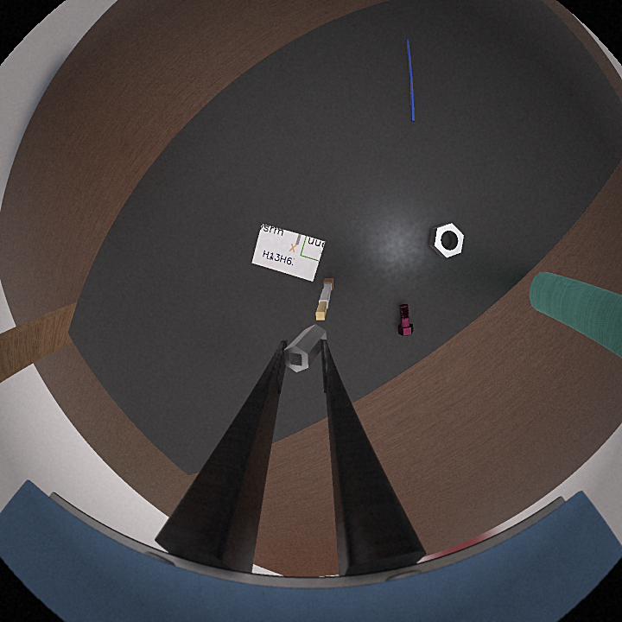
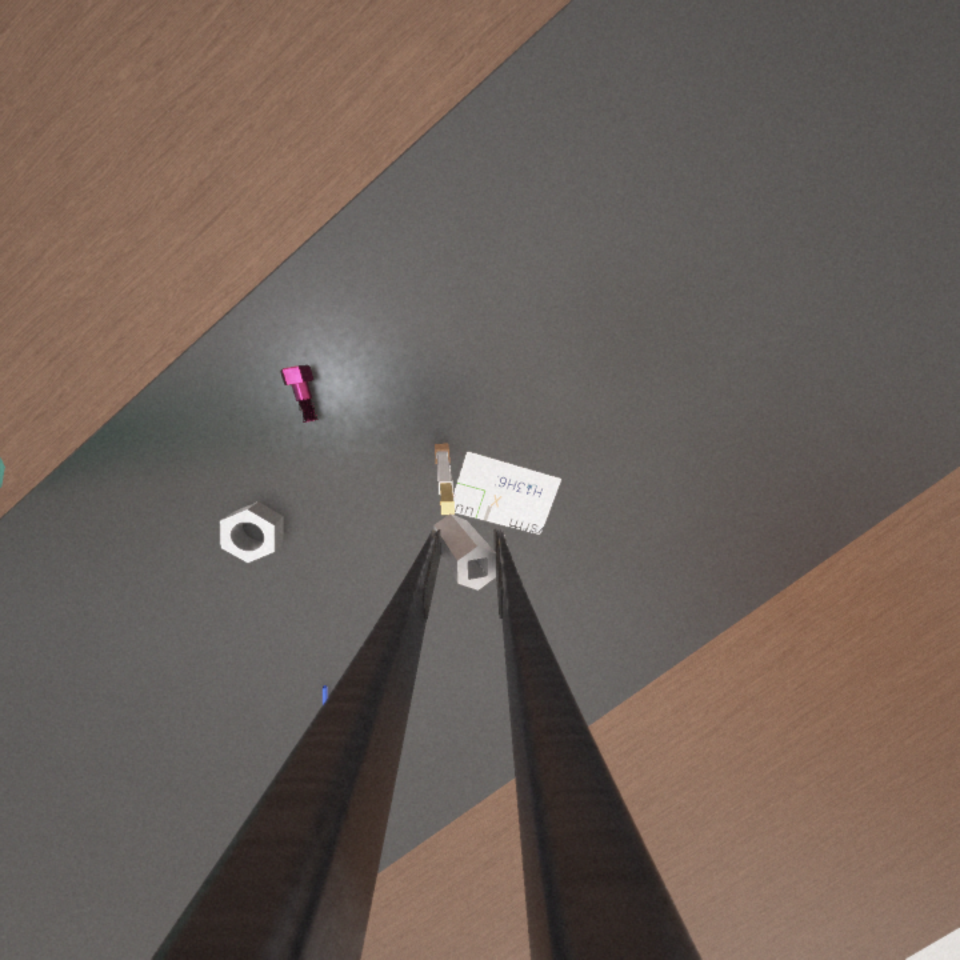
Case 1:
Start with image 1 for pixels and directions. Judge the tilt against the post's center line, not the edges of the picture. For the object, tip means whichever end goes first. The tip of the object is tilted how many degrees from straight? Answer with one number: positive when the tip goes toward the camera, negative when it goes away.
+4°
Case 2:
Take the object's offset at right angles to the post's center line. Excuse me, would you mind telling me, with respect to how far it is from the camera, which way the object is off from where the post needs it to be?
Too far from the camera
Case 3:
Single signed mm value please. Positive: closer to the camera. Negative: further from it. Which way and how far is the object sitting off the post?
-1.9
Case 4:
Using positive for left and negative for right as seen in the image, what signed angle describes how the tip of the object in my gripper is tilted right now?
-12°
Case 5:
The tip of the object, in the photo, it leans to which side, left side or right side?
right
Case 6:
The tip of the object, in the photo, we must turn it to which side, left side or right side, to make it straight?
left
